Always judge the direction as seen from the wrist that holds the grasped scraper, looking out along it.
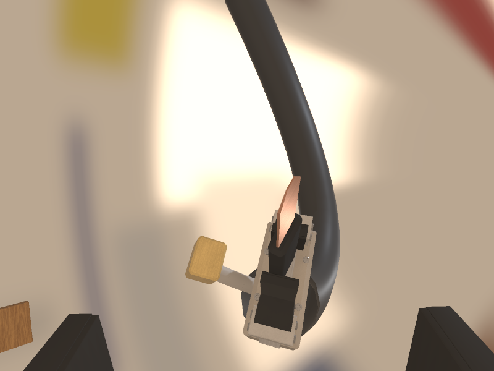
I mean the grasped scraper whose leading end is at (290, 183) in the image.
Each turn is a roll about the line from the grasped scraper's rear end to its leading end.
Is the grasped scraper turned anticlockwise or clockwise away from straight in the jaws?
Anticlockwise
